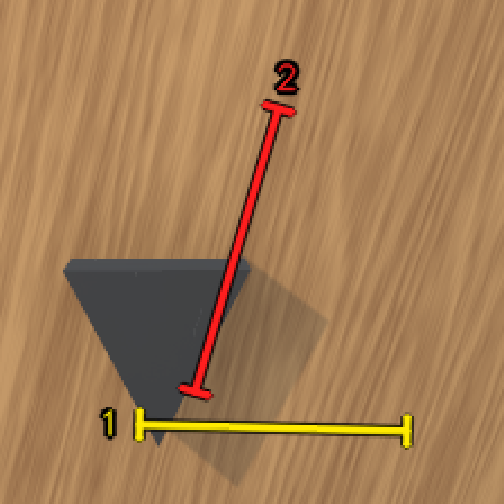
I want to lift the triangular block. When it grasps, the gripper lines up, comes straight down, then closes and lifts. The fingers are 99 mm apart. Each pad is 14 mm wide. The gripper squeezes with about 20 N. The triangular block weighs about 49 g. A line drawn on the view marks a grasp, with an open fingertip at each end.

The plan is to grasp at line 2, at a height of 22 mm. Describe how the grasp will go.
A finger hits the triangular block on the way in.
